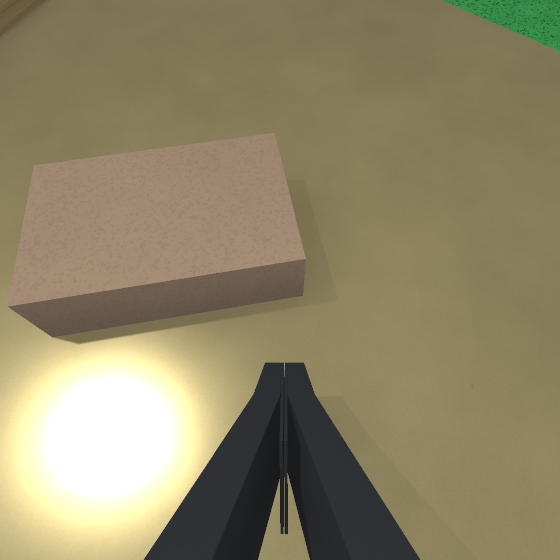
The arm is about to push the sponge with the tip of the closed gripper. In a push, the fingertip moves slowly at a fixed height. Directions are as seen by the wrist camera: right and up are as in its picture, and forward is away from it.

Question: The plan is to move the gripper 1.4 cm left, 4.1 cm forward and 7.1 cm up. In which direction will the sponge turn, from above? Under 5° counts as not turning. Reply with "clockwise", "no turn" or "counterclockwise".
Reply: counterclockwise

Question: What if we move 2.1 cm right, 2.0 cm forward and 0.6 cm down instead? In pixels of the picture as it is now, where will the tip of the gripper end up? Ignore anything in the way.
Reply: (339, 398)
